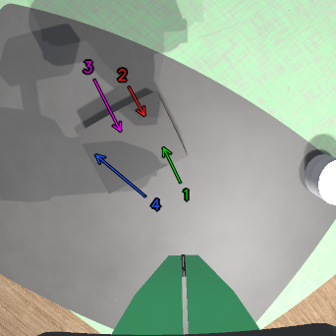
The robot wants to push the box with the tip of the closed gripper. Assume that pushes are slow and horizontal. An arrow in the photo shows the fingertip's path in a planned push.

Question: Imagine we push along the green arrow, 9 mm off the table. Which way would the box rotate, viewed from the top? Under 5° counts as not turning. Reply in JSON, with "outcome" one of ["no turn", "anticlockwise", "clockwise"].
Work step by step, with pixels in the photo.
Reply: The push goes from [180, 182] to [163, 148].
In the photo, it goes mostly up.
The center of mass is at [133, 141].
The push's line passes right of the center of mass.
Pushing up, right of the center of mass, turns it counterclockwise.
Answer: {"outcome": "anticlockwise"}
